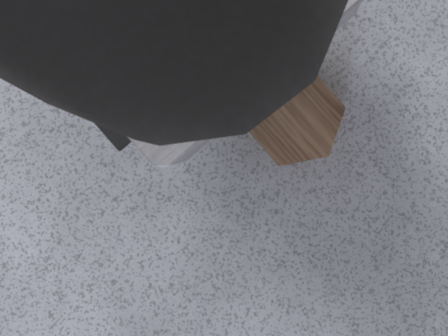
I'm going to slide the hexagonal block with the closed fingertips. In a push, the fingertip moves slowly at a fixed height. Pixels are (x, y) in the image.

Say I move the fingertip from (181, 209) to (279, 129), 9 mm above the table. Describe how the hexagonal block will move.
It slides along with almost no turn.
